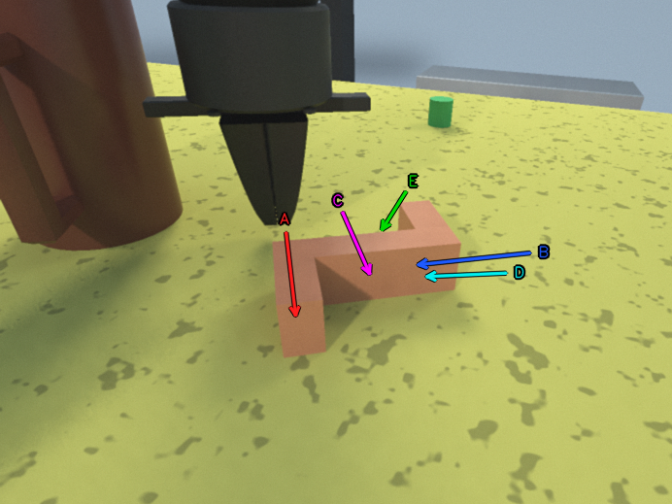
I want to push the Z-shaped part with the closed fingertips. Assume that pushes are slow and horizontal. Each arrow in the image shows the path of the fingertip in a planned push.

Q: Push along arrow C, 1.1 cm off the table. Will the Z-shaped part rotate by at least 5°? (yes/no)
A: no
